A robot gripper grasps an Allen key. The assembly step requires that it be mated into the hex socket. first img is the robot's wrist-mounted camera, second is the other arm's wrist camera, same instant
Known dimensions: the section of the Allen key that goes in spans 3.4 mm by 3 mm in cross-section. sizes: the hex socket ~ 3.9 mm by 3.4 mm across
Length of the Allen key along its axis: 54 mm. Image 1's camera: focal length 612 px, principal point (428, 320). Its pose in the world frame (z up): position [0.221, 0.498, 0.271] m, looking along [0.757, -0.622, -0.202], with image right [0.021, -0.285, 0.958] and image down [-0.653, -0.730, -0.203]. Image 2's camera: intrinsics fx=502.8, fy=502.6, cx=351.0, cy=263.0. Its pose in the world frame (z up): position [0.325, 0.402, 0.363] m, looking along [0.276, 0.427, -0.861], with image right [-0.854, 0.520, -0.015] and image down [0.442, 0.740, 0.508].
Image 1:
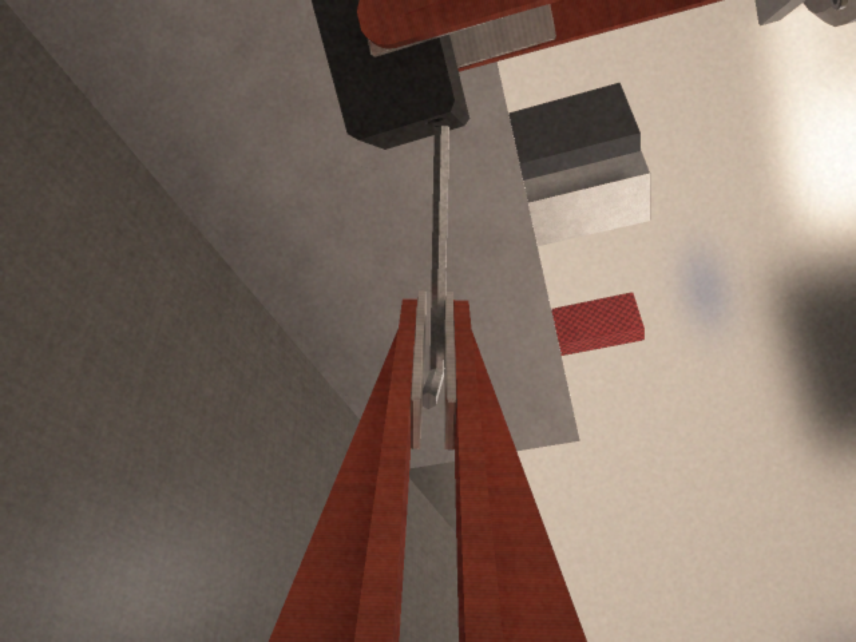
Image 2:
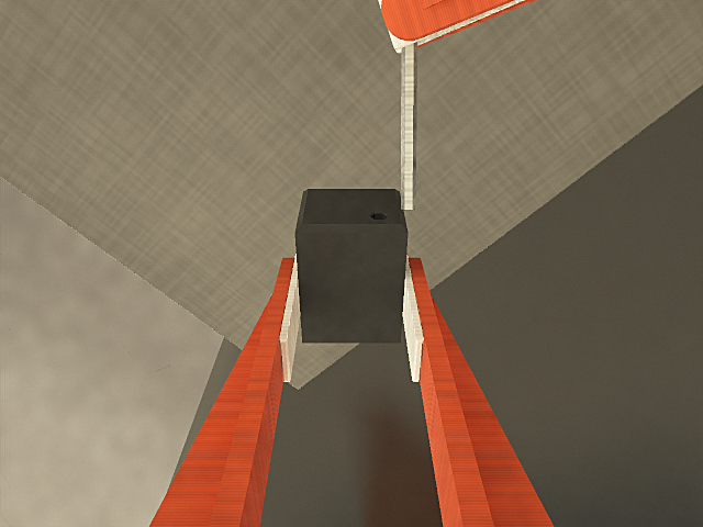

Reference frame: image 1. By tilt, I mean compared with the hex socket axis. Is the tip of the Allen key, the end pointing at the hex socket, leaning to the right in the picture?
Yes

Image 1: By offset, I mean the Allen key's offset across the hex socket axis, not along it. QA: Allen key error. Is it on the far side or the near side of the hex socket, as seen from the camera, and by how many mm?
Near side, 6.8 mm

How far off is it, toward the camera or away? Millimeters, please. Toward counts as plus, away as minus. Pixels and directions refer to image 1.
+6.8 mm

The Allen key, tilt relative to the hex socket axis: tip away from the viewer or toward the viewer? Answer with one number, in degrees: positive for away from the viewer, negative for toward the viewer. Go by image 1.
-3.5

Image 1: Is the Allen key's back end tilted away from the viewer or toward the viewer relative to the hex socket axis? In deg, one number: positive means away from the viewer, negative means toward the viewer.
3.5
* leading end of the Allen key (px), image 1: (441, 126)
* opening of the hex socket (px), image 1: (434, 121)
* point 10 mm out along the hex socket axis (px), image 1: (446, 167)
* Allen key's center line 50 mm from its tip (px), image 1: (437, 364)
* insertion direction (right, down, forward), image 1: [-0.25, -0.96, -0.13]
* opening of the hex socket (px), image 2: (379, 215)
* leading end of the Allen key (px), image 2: (408, 209)
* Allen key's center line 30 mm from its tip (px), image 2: (409, 71)
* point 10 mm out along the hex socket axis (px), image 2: (380, 175)
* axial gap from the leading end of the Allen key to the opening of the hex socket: 2.5 mm
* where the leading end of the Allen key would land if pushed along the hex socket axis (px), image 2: (407, 219)
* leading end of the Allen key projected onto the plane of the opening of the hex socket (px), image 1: (438, 113)

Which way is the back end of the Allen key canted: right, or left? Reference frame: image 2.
It's canted left.
